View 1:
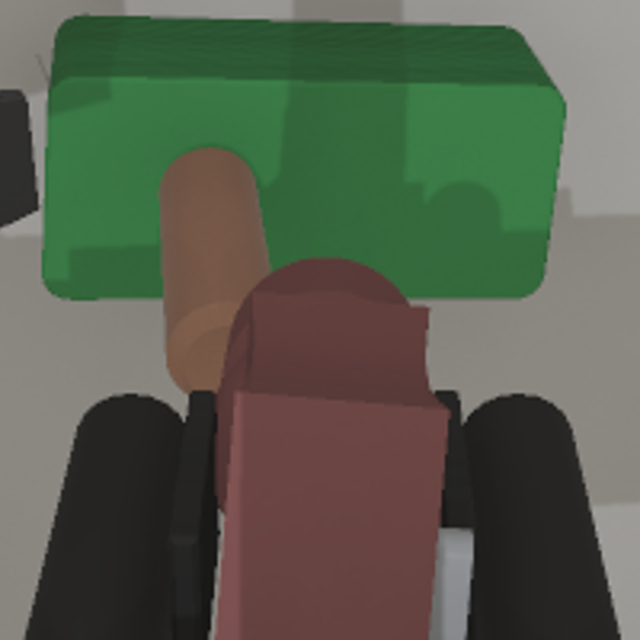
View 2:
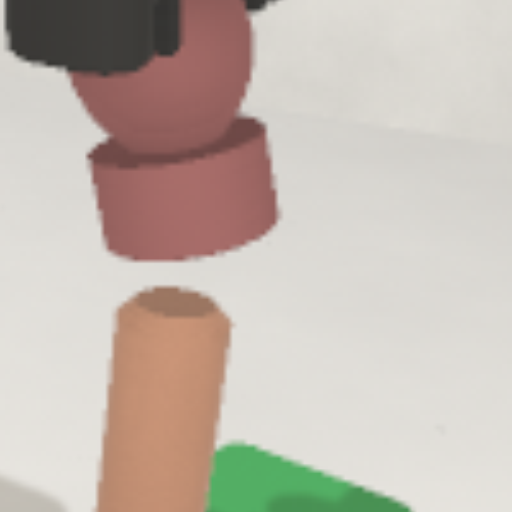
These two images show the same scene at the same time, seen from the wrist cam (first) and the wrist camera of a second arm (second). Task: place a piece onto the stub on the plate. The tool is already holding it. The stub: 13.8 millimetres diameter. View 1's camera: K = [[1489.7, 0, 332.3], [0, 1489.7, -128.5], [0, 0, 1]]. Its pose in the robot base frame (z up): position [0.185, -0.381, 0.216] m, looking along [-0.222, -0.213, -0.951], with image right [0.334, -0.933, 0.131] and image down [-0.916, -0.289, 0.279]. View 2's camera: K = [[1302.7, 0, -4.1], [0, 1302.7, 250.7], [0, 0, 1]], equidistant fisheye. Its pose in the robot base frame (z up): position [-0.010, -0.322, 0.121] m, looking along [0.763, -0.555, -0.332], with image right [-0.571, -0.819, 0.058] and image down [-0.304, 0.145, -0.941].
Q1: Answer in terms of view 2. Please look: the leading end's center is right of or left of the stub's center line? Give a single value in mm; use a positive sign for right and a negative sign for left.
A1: 1.0
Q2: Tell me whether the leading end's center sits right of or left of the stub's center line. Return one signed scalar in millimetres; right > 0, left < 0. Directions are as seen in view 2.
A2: 1.0
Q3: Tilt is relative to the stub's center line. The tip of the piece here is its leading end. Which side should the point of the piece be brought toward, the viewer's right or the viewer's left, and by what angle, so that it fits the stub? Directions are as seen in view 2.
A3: The viewer's left, 15°
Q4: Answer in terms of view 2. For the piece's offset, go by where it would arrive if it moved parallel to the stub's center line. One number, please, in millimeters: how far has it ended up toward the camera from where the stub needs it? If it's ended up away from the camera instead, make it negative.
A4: -11.6 mm
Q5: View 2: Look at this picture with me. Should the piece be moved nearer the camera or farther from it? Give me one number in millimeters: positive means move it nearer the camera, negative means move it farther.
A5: +11.6 mm
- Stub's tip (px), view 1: (225, 363)
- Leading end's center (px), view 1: (325, 351)
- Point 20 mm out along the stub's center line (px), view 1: (238, 479)
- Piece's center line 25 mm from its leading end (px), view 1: (324, 449)
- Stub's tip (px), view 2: (175, 302)
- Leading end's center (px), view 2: (192, 230)
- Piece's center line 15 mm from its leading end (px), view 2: (171, 113)
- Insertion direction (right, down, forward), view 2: [-0.06, 0.94, 0.33]
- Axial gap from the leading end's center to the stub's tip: 5.2 mm
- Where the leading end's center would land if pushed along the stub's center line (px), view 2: (187, 270)
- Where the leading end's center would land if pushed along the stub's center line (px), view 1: (319, 325)
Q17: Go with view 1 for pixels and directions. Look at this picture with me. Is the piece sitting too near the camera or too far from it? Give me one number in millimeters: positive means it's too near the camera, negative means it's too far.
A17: +2.7 mm
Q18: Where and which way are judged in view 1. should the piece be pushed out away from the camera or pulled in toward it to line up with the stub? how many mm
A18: pushed out away from the camera, 2.7 mm
